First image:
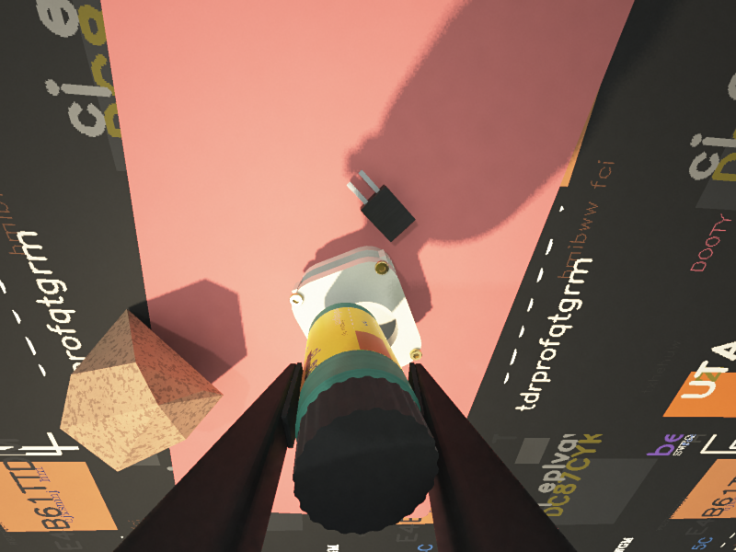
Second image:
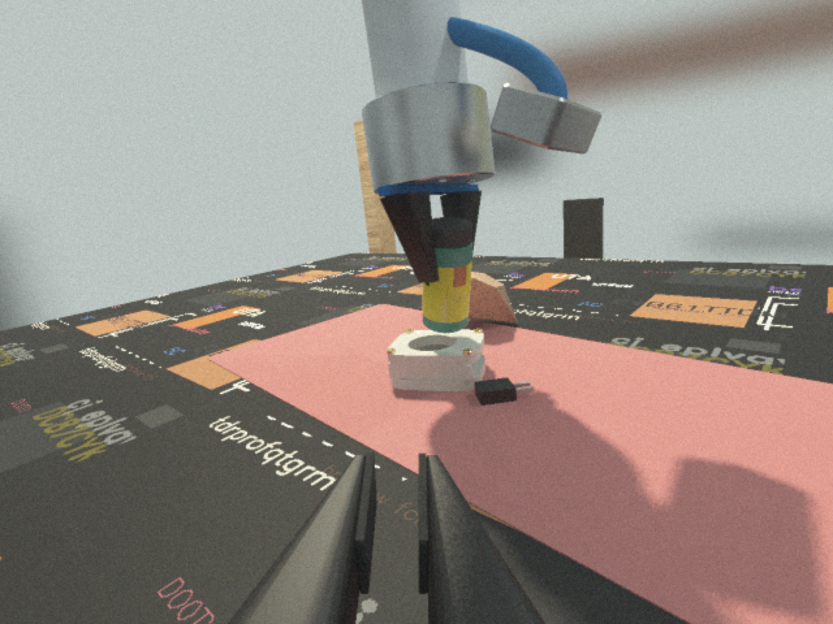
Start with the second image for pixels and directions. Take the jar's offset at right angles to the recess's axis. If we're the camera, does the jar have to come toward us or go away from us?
toward us
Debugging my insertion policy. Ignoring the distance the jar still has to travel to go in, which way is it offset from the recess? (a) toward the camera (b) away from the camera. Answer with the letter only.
b
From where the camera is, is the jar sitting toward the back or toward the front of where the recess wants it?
back
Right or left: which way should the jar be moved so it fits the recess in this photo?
left
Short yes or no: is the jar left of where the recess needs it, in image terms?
No
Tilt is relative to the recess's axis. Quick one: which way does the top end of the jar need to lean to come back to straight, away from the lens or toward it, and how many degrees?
Away from the lens, 12°
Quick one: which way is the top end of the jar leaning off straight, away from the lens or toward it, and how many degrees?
Toward the lens, 12°
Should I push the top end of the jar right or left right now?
Left
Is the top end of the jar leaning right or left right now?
Right
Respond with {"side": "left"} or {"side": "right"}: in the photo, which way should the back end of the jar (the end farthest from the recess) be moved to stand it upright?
{"side": "left"}
